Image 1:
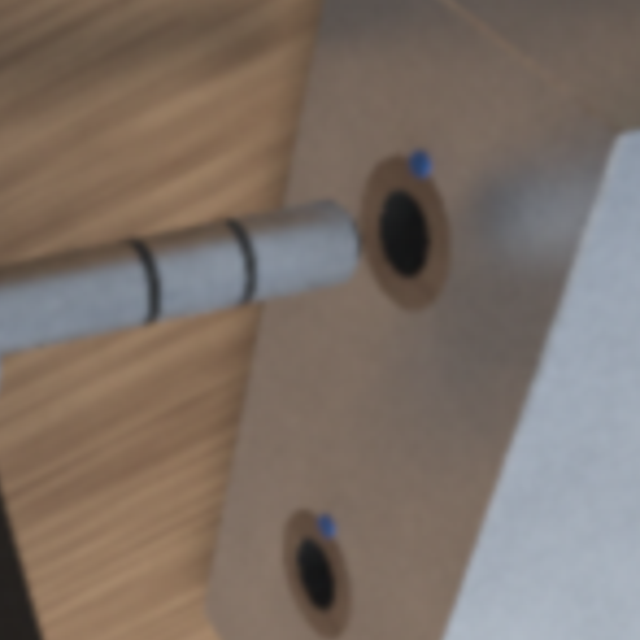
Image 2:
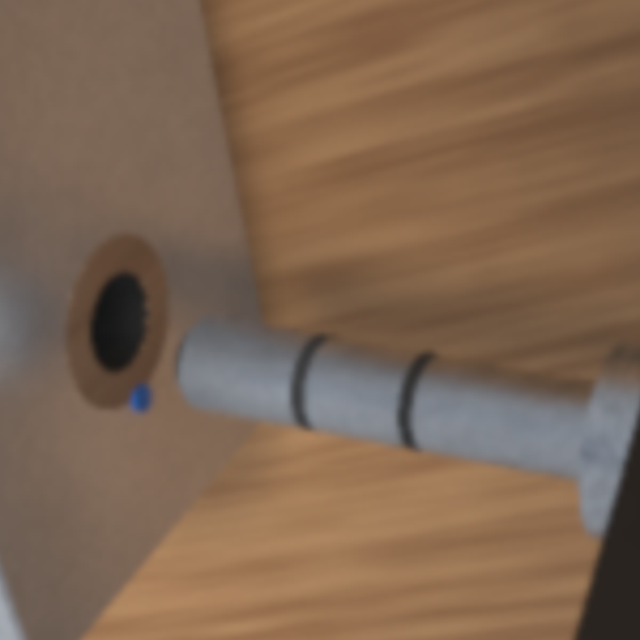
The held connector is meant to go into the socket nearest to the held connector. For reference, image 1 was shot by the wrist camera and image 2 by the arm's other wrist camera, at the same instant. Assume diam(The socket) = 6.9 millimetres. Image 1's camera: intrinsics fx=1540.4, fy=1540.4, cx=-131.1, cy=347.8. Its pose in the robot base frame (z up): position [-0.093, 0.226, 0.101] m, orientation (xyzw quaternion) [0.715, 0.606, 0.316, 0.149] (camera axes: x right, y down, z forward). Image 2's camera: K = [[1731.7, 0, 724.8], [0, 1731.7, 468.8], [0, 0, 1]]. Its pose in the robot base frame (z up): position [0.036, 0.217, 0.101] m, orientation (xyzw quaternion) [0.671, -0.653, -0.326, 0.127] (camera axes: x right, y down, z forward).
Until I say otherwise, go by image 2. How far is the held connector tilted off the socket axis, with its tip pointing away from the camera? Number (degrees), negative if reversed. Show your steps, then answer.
If it were straight, the held connector would be seen about 60° from end-on
It's seen about 58° from end-on
Its back end leans 60 - 58 = 2° closer to the camera, so its tip points farther from the camera
Answer: +2
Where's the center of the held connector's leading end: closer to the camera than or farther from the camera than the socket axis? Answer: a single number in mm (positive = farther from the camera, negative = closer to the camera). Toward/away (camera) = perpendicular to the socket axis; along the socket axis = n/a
0.0
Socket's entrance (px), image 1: (403, 233)
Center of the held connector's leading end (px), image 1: (344, 239)
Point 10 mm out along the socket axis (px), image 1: (284, 254)
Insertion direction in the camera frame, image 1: [0.96, -0.17, 0.21]
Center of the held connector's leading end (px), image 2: (194, 360)
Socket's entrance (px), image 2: (119, 322)
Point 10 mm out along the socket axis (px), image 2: (254, 345)
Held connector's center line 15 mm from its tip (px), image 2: (399, 397)
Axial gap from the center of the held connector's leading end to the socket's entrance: 5.9 mm
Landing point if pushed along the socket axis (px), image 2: (115, 346)
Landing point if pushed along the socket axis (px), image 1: (414, 227)
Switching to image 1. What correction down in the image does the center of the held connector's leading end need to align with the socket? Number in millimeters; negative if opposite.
+0.4
